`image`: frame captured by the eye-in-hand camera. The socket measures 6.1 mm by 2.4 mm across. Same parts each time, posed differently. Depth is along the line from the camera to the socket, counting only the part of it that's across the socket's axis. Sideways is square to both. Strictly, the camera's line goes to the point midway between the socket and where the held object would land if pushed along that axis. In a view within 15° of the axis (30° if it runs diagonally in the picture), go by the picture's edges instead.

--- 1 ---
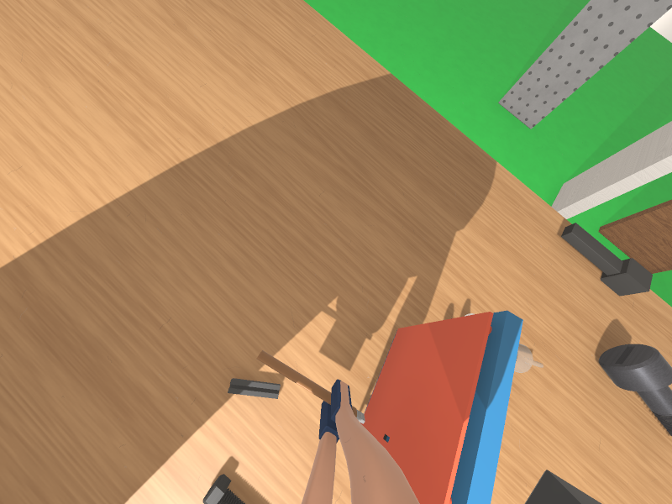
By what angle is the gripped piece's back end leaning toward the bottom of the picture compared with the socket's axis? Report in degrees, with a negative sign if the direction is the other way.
-2
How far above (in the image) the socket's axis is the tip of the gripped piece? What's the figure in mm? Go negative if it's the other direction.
2.3
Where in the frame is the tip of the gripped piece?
(363, 419)
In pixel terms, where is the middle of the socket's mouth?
(386, 438)

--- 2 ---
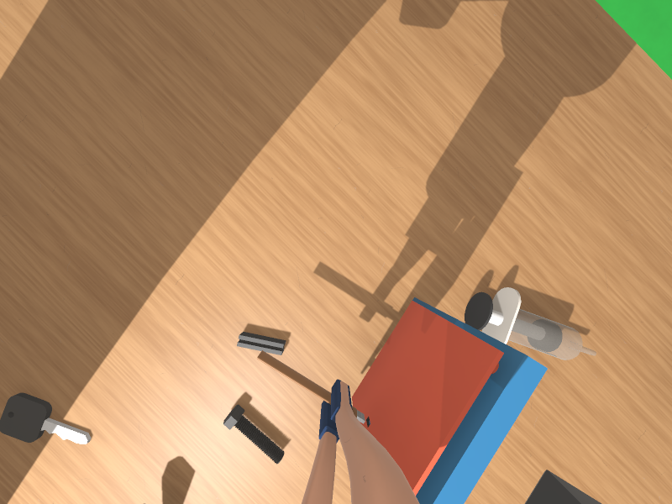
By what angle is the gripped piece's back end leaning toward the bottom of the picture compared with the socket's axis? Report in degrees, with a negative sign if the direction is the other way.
0
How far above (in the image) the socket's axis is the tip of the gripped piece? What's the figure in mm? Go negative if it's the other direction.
0.0
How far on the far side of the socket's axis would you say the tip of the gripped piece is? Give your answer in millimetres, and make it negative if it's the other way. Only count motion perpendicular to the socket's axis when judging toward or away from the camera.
0.0
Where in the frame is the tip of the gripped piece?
(363, 418)
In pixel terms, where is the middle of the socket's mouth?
(368, 421)

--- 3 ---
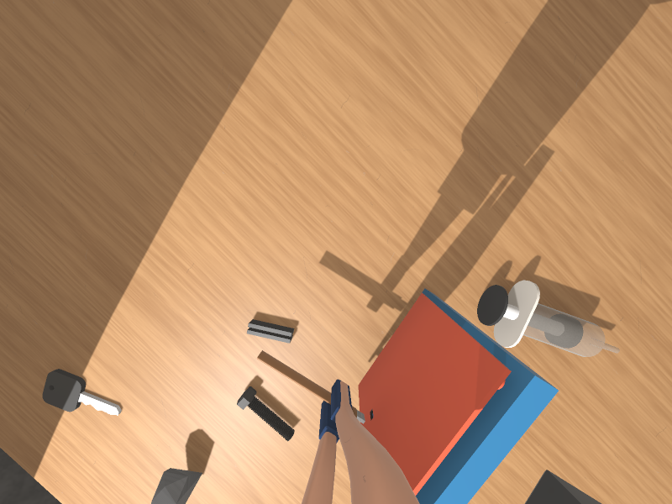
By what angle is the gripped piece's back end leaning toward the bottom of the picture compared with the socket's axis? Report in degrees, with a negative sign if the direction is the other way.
0
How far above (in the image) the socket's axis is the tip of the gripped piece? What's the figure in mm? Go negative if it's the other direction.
-3.5
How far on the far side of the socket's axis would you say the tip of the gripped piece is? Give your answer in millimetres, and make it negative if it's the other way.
-0.7
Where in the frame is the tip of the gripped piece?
(363, 418)
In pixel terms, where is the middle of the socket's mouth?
(371, 414)

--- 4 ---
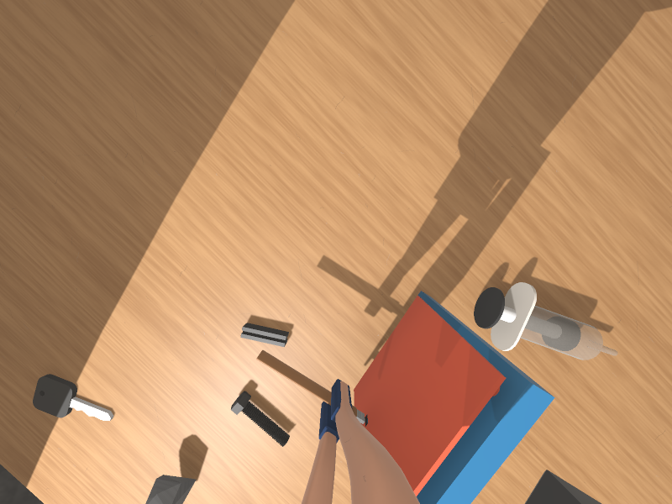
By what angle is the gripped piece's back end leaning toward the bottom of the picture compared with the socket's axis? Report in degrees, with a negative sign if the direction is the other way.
0
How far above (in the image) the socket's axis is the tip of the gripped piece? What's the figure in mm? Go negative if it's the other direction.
-0.1
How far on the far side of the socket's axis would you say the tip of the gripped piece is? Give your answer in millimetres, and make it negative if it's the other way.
0.4
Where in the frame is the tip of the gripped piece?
(363, 418)
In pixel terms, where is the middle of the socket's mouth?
(366, 420)
